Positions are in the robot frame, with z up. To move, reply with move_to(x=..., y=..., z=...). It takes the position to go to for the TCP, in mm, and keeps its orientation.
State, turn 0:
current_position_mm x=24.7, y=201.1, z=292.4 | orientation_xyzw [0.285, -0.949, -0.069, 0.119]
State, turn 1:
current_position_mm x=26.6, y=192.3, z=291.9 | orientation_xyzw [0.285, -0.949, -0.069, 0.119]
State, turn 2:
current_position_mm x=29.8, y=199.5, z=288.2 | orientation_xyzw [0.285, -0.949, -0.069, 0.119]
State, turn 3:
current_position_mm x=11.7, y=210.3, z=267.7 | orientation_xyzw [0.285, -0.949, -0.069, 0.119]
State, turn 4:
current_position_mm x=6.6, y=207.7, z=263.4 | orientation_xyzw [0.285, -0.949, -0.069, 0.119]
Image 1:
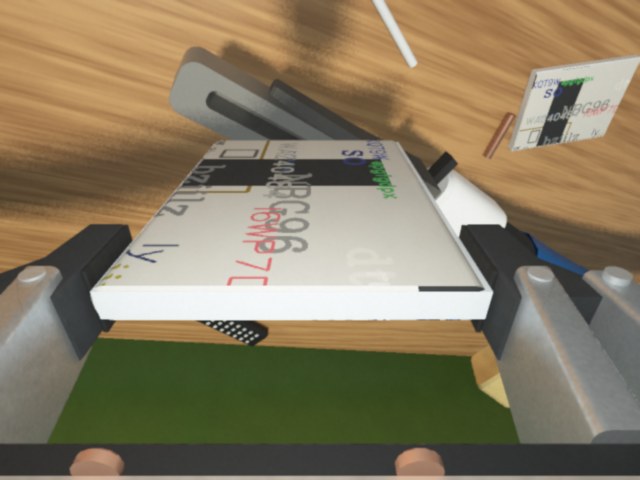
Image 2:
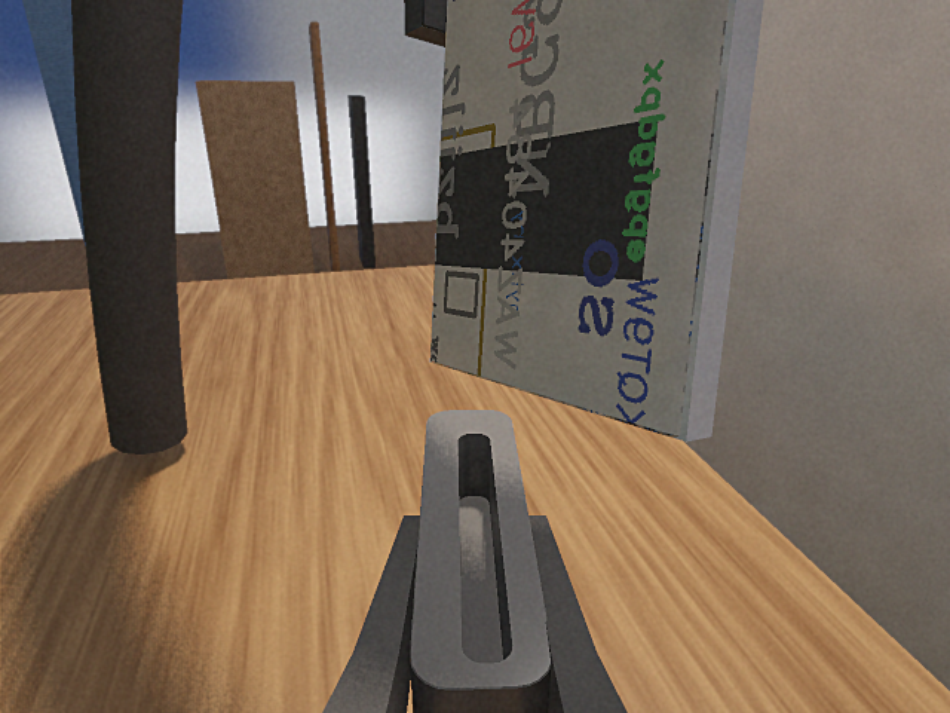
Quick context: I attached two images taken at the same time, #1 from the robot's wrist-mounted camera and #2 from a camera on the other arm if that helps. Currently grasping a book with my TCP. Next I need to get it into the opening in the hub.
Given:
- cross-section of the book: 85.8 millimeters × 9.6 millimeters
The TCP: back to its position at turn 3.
move_to(x=11.7, y=210.3, z=267.7)

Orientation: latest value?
[0.285, -0.949, -0.069, 0.119]

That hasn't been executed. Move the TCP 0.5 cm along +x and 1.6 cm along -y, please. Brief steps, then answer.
Now at x=6.6, y=207.7, z=263.4
Move by x=5.0, y=-16.0, z=0.0
x: 6.6 + 5.0 = 11.6
y: 207.7 - 16.0 = 191.7
z: 263.4 + 0.0 = 263.4
Answer: move_to(x=11.6, y=191.7, z=263.4)
